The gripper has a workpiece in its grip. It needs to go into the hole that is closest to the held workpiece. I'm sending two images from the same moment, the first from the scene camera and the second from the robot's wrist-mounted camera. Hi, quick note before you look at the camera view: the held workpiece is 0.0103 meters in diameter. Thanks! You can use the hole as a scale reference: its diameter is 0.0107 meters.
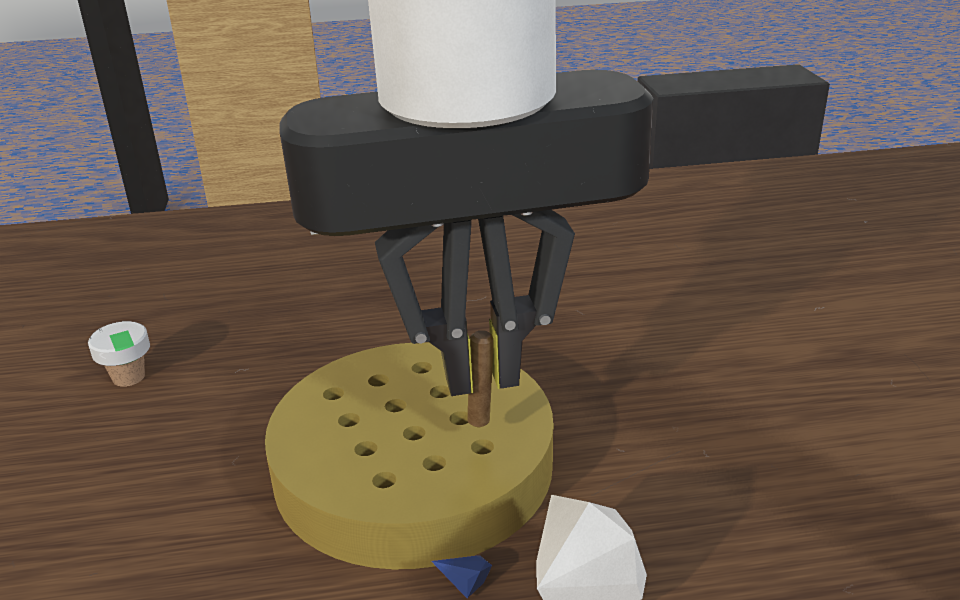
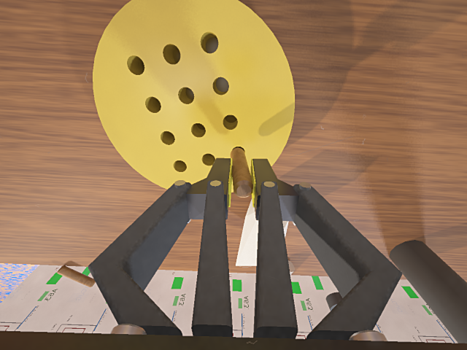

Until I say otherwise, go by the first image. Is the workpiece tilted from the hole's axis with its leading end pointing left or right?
Left

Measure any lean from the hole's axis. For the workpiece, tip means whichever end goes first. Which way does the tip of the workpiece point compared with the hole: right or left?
Left

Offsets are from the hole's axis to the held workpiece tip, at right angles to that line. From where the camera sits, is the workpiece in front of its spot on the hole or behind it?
behind

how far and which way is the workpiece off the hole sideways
1.4 mm left

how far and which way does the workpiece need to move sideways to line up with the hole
1.4 mm right

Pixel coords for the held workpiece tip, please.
(478,422)

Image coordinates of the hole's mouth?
(482,446)

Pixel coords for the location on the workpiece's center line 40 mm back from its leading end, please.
(481,348)

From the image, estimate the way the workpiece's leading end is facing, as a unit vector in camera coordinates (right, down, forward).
[-0.04, 0.86, 0.50]

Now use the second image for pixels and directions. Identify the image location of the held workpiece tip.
(237,153)

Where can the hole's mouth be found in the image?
(238,152)

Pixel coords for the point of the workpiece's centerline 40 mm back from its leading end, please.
(242,183)

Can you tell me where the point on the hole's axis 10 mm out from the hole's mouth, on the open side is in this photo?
(238,158)

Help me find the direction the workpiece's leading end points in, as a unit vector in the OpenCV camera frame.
[-0.06, -0.48, 0.87]

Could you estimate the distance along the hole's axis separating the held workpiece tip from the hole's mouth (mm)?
11.3 mm

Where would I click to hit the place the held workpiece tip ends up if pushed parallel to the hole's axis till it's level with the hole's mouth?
(237,148)

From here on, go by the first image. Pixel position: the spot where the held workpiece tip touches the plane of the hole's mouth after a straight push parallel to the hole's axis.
(479,441)
